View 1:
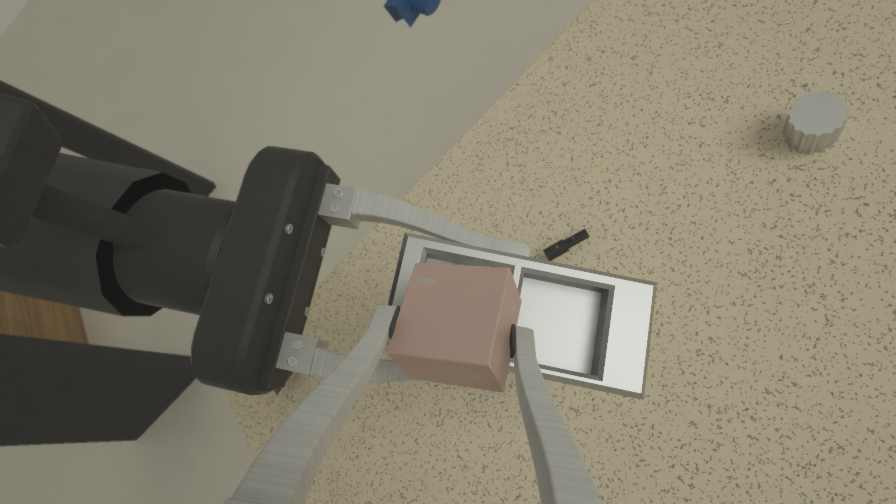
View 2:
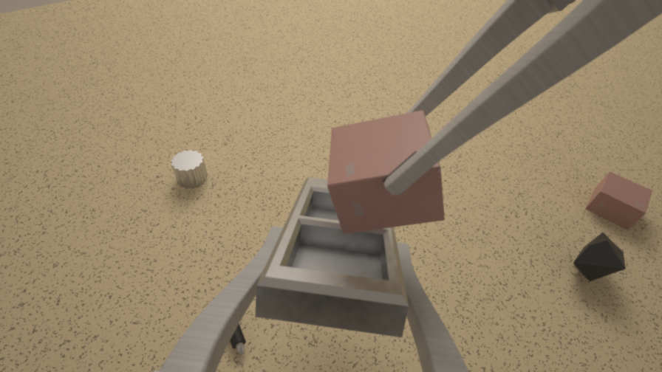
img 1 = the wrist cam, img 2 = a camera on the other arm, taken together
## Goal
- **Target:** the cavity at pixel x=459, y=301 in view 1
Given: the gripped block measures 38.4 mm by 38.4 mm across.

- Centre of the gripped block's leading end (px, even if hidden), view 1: x=466, y=339
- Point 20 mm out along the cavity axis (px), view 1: x=460, y=295
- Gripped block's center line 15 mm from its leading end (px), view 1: x=456, y=322
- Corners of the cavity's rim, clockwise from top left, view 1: x=426, y=251, x=510, y=268, x=494, y=354, x=407, y=336
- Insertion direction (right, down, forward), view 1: [0.00, 0.23, 0.97]
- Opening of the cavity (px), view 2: x=340, y=245
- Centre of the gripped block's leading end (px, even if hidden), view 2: x=388, y=194
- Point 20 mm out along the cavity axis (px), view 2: x=346, y=202
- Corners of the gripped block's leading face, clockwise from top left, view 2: x=345, y=173, x=427, y=160, x=443, y=220, x=344, y=233
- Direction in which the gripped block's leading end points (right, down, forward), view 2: [0.24, 0.75, 0.62]
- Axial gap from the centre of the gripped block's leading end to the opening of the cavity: 24 mm
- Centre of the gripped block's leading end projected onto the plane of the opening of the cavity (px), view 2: x=380, y=244
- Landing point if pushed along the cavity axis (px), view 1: x=464, y=342

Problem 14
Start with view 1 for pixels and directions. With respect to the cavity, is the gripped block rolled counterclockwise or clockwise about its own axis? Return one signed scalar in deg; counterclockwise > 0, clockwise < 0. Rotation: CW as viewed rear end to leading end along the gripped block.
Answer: 0

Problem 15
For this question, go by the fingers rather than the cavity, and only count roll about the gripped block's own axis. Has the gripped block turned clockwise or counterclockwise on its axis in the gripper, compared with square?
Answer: Clockwise

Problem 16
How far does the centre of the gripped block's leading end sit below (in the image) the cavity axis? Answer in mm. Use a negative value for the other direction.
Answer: 18

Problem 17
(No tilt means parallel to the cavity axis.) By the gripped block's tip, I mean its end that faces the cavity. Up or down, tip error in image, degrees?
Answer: Down 22°

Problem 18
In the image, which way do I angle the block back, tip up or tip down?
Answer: Tip up

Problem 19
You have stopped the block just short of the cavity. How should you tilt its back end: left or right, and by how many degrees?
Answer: Right, 17°

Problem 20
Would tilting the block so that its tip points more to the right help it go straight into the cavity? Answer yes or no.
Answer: no
